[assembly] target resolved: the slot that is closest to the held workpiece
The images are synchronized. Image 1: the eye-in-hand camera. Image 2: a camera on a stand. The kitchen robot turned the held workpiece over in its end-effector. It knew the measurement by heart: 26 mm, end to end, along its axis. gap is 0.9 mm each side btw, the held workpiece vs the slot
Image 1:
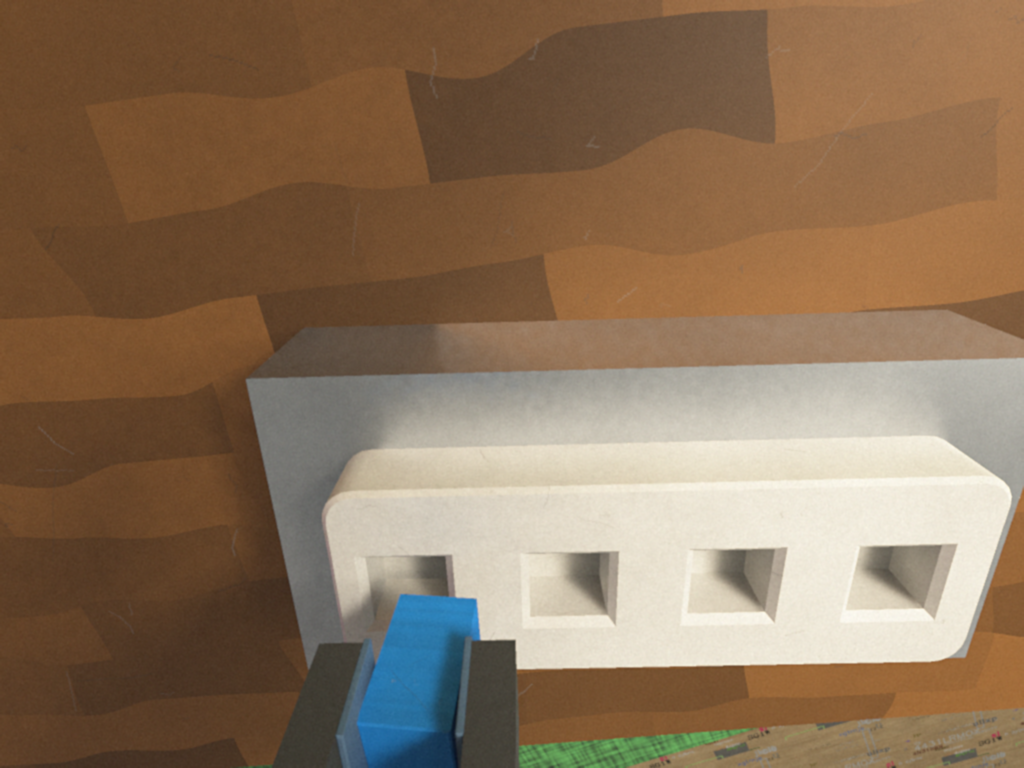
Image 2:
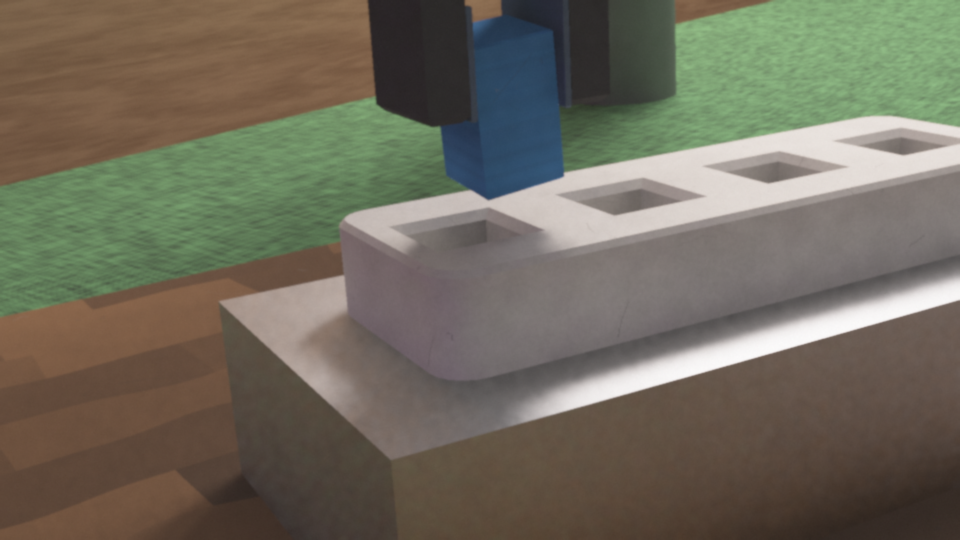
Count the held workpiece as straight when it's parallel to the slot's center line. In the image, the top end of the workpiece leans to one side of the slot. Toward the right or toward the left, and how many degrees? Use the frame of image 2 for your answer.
Toward the left, 3°

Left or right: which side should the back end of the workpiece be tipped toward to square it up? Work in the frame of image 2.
Right

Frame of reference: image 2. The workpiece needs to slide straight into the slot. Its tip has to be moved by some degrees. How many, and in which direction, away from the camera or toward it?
8 degrees, toward the camera.

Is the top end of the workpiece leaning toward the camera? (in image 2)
Yes

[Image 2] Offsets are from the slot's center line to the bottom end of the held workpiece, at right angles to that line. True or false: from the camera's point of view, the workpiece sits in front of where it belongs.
False

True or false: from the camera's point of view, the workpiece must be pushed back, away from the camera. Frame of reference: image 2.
False

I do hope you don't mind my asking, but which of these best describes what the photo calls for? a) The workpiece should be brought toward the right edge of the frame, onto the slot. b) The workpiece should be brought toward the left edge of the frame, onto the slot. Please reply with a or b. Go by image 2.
b

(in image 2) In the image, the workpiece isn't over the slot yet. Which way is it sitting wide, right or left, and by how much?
Right, 7 mm

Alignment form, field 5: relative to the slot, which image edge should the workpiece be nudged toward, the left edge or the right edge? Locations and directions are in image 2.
Left edge
